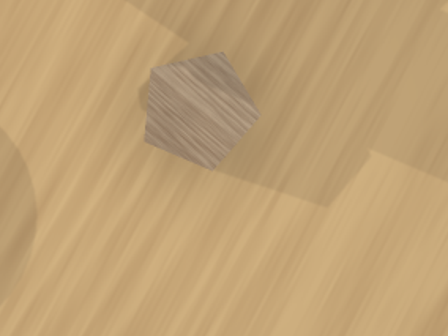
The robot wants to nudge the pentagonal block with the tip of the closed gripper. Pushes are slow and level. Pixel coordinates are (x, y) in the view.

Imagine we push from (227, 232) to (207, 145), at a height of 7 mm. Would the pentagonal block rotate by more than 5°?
No
